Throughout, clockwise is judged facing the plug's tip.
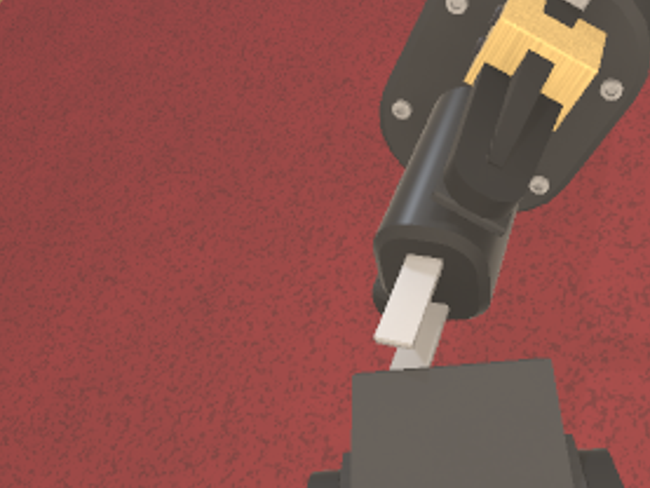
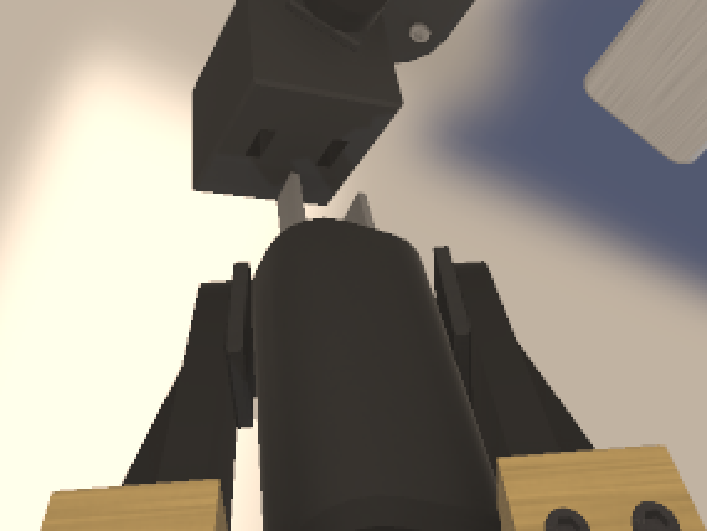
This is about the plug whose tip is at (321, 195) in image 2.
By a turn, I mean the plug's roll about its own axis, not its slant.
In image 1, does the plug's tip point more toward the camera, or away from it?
Toward
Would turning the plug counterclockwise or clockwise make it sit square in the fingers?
Clockwise
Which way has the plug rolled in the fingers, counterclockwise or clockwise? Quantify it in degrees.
Counterclockwise, 28.0°
